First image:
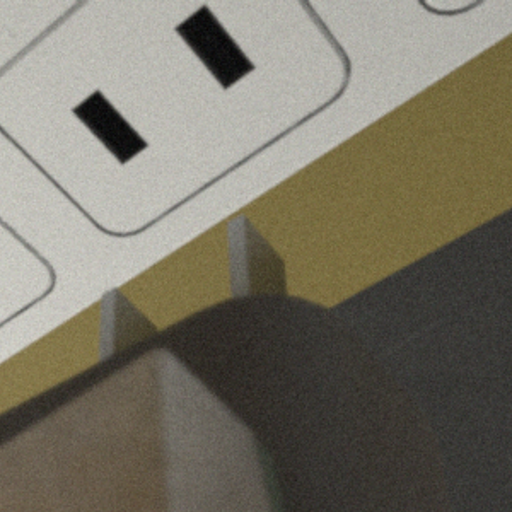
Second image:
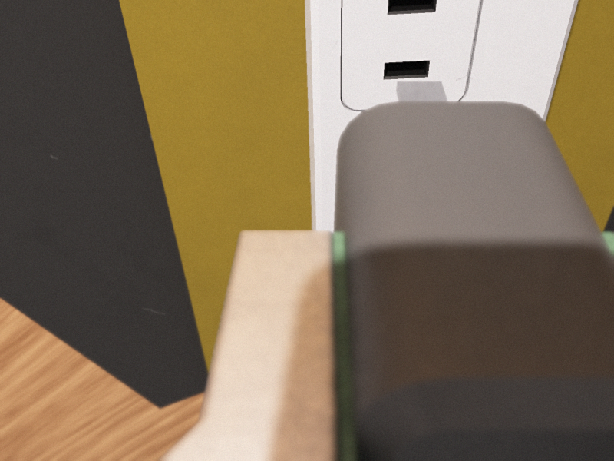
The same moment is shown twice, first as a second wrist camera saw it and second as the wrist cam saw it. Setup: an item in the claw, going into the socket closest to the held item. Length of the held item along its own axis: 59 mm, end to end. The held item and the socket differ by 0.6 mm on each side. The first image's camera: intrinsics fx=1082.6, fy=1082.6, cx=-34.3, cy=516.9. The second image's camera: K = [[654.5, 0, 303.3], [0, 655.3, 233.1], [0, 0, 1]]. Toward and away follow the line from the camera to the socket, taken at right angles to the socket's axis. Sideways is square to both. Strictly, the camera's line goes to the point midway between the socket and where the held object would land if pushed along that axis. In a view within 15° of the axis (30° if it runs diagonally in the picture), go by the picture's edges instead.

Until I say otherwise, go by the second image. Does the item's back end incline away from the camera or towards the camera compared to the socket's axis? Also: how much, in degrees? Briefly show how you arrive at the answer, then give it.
If it were straight, the item would be seen about 37° from end-on
It's seen about 33° from end-on
Its back end leans 37 - 33 = 4° towards the camera, so its tip points away from the camera
Final answer: Towards, 4°
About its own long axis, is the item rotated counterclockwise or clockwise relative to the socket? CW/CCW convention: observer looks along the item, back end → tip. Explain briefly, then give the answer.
Across its tip, its midline runs from (392,122) to (434,122)
Matched to the socket, that would run from (392,123) to (434,122)
So it's rolled about 2° clockwise
Final answer: Clockwise
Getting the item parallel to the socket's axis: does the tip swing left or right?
Left
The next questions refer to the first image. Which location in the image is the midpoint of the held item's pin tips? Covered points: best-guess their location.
(190,275)
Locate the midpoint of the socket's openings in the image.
(161,89)
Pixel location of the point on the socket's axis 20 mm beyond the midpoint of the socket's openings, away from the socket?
(163,211)
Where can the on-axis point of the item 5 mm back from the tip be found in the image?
(191,316)
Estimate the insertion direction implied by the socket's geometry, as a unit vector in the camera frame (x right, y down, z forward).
[0.10, -0.78, 0.62]
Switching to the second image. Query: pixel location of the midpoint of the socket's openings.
(409,38)
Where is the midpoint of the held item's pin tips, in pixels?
(413,122)
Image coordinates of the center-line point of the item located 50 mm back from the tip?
(480,416)
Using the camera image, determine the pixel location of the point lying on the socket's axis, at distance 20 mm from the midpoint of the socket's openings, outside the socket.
(430,101)
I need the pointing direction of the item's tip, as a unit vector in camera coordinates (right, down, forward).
[0.00, -0.67, 0.74]
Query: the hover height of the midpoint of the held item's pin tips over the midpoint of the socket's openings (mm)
25.3 mm
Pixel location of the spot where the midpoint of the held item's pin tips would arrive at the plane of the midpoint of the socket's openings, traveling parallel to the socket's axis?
(388,39)
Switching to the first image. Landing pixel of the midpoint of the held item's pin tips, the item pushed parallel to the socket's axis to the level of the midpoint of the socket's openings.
(183,114)
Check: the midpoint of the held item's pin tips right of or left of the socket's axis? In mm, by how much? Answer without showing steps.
Right, 2.1 mm
